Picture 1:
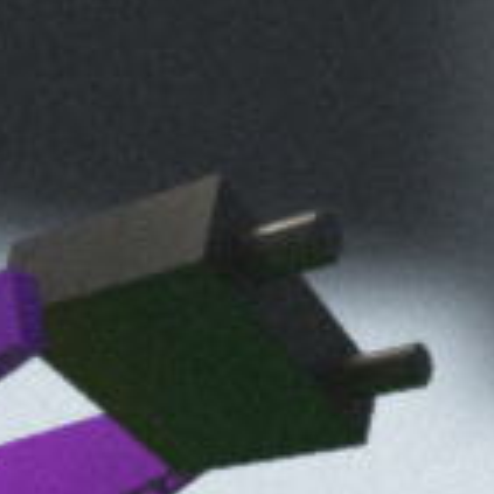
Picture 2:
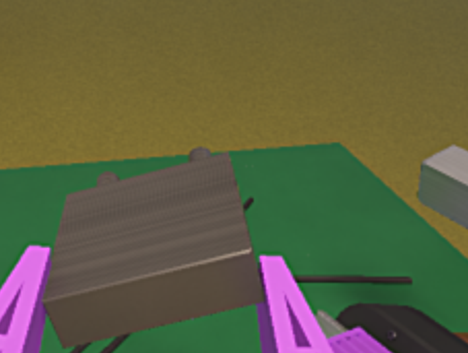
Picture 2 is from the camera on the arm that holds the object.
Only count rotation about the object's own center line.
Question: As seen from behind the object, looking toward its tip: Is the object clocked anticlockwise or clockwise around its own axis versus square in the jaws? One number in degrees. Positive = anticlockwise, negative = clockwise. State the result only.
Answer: 18
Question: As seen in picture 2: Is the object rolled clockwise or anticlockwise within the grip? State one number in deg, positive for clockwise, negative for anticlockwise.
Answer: -18
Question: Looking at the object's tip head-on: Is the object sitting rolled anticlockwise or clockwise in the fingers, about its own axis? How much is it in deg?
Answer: clockwise, 18 degrees
